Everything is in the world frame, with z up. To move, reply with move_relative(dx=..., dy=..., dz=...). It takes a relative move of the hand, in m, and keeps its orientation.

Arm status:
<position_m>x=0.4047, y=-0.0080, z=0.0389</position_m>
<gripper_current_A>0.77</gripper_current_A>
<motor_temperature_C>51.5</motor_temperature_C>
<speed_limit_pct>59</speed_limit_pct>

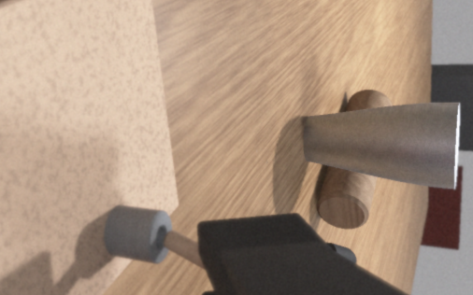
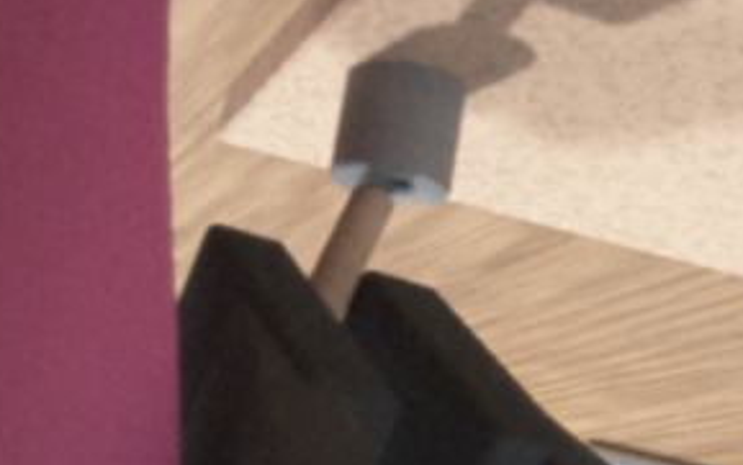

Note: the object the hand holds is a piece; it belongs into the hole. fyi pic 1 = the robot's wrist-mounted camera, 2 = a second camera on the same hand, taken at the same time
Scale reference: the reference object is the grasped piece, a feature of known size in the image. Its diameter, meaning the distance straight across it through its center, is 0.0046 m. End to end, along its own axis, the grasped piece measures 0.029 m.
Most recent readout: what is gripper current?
0.77 A
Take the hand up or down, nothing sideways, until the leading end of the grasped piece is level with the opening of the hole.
move_relative(dx=0.0000, dy=0.0000, dz=-0.0007)
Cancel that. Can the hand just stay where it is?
move_relative(dx=0.0000, dy=0.0000, dz=0.0000)
